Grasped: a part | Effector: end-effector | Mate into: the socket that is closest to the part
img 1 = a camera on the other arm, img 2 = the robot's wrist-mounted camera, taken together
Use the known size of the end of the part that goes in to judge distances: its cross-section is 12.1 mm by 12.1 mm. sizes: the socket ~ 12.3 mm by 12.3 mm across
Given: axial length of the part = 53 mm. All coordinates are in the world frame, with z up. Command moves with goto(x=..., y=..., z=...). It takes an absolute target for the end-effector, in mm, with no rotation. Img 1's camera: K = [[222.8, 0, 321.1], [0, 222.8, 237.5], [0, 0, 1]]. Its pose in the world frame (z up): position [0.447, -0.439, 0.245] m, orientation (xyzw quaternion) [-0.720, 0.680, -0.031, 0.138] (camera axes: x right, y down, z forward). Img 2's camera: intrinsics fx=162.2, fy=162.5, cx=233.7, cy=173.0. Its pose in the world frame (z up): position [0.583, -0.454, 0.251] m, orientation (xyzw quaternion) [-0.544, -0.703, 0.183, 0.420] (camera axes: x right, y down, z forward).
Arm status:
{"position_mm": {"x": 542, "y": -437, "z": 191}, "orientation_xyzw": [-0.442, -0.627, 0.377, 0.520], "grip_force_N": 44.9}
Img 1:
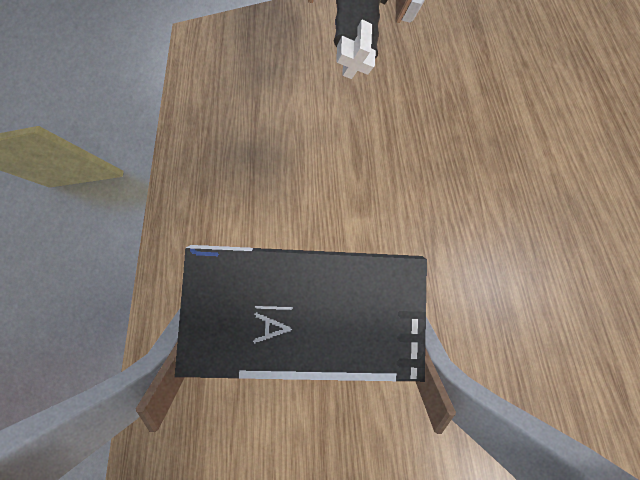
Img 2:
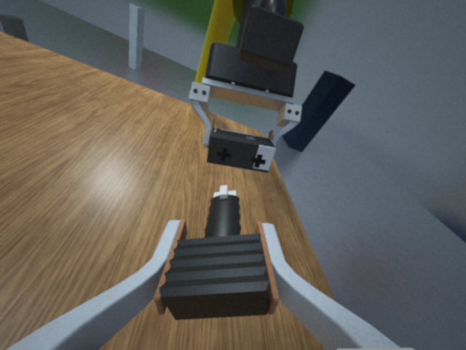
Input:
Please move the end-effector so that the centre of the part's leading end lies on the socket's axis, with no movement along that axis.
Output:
goto(x=542, y=-440, z=189)
